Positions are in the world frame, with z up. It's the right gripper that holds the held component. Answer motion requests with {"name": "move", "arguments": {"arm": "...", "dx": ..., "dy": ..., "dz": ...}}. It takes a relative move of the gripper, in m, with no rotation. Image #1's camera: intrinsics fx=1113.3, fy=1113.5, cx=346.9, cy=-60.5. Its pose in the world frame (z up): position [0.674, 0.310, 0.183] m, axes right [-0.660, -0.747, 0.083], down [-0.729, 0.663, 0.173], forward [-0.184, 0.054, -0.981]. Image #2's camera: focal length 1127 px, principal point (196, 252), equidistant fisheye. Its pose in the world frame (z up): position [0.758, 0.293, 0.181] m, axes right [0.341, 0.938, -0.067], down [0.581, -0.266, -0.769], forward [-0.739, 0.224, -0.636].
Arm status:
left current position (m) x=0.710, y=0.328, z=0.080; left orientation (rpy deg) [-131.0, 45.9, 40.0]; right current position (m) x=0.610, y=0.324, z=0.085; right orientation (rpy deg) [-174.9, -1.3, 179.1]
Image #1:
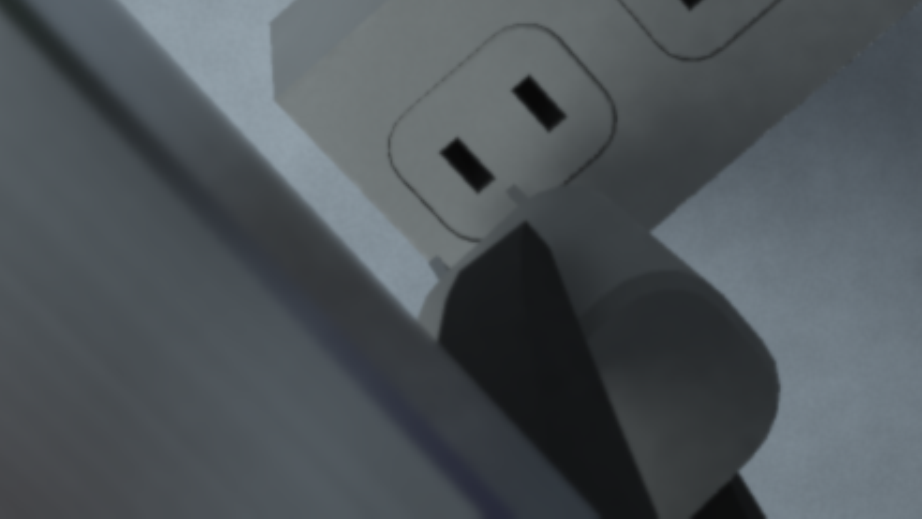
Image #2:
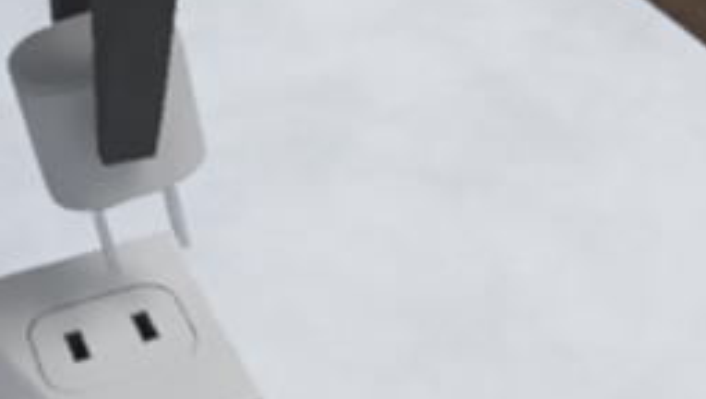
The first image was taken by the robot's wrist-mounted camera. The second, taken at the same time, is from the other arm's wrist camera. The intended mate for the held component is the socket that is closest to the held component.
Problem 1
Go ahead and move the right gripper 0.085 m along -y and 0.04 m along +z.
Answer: {"name": "move", "arguments": {"arm": "right", "dx": 0.000, "dy": -0.085, "dz": 0.040}}
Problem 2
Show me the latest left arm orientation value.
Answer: [-131.0, 45.9, 40.0]
